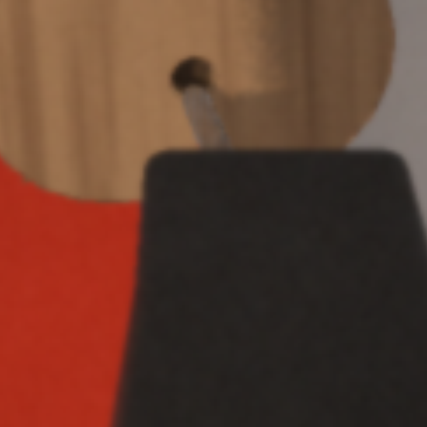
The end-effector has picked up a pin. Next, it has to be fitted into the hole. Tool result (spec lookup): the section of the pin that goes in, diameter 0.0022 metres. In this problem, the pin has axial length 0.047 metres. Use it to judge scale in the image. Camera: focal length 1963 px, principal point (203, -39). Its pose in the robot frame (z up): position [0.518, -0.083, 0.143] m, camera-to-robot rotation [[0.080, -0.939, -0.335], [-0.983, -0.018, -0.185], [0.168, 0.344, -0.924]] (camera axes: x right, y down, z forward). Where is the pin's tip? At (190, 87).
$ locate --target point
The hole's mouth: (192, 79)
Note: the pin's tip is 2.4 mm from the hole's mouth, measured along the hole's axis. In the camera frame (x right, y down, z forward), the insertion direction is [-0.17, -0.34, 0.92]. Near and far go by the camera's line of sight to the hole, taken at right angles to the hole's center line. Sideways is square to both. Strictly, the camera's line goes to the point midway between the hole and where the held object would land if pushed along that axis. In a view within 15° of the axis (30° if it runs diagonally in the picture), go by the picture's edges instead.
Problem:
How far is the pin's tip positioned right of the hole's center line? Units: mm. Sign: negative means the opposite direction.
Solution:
-0.4
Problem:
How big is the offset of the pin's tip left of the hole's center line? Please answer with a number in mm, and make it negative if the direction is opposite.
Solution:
+0.4
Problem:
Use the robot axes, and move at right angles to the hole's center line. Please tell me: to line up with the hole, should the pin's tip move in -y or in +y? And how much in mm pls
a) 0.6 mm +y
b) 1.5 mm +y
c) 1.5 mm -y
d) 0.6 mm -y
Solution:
d
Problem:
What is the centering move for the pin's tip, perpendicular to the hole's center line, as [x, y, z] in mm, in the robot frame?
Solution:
[-0.3, -0.6, 0.0]
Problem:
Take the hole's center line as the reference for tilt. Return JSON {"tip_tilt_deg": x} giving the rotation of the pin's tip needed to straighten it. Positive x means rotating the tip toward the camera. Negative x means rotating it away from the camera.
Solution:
{"tip_tilt_deg": 6}
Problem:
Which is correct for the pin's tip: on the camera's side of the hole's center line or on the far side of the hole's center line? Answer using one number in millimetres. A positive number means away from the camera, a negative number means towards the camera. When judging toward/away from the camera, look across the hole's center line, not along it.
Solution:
-0.6
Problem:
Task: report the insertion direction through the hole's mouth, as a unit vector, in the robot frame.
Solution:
[0.00, 0.00, -1.00]
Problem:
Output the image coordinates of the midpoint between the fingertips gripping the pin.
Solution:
(274, 278)
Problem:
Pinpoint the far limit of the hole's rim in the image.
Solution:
(199, 96)
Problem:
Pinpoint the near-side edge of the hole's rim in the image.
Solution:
(185, 61)
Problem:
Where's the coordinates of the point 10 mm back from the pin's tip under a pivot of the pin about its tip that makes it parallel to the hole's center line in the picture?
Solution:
(212, 142)
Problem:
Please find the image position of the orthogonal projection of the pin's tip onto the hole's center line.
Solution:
(197, 91)
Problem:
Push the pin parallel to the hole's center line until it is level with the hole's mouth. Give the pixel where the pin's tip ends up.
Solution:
(185, 75)
